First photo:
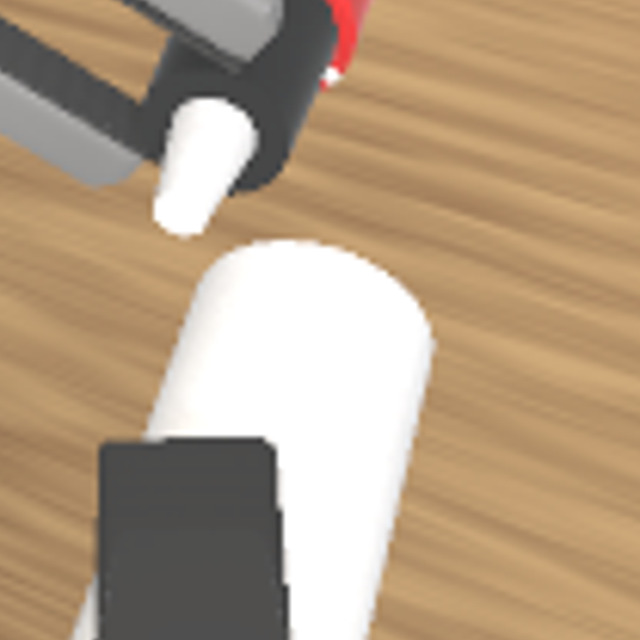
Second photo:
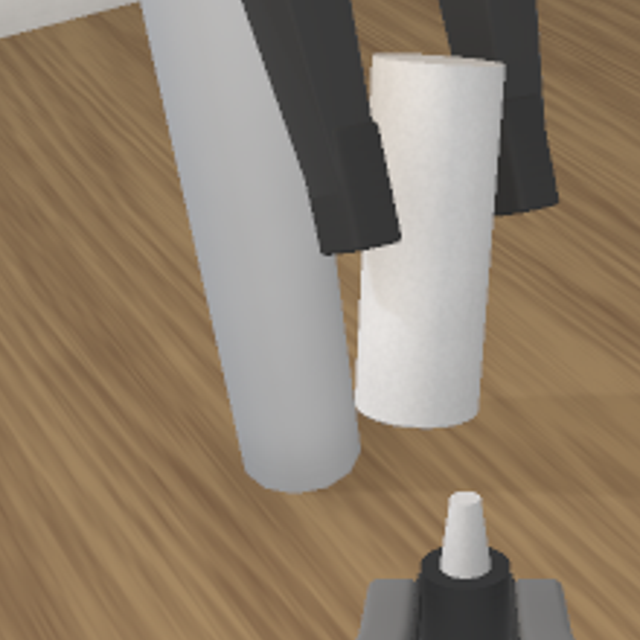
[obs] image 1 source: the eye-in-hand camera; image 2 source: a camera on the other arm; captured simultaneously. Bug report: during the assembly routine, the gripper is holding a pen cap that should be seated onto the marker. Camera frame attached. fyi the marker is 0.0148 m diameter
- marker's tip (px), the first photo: (179, 214)
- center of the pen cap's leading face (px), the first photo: (312, 326)
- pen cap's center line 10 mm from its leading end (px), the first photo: (283, 426)
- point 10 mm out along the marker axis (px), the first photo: (146, 294)
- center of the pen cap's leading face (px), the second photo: (416, 407)
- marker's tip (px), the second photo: (465, 497)
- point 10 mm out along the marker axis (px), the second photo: (465, 434)
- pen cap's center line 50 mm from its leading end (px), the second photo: (438, 69)
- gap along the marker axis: 10 mm
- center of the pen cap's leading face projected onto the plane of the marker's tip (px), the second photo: (417, 465)
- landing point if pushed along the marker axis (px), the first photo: (338, 245)

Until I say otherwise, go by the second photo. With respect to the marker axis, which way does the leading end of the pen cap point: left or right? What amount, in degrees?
left, 4°

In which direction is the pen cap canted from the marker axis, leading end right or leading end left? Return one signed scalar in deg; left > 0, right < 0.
4
